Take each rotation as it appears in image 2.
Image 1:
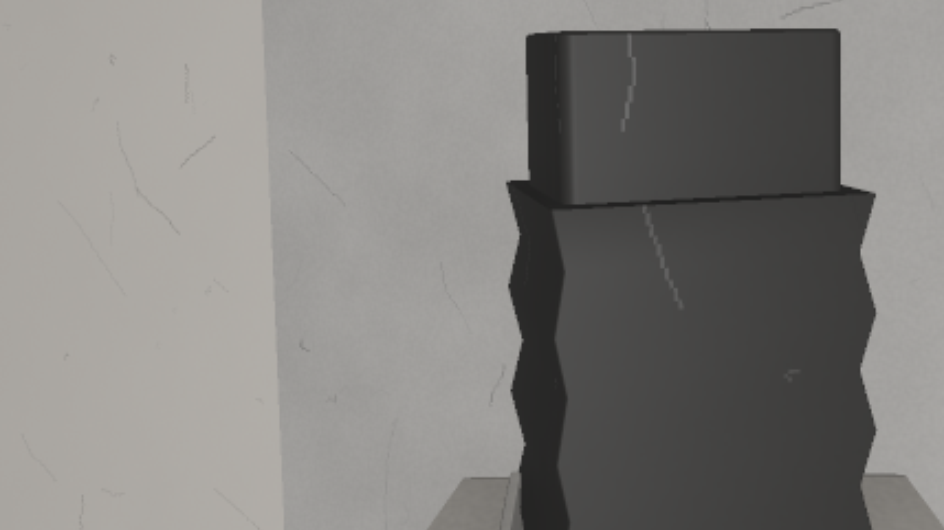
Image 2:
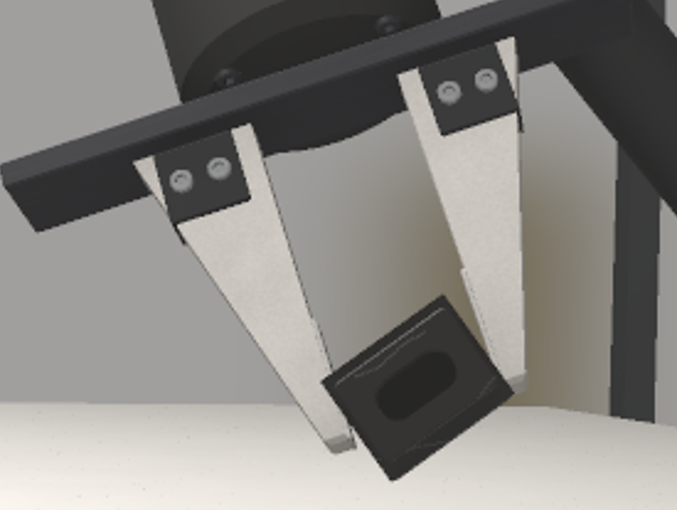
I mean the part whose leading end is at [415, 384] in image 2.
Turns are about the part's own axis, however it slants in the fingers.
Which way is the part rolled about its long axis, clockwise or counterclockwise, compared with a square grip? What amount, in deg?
Counterclockwise, 17°
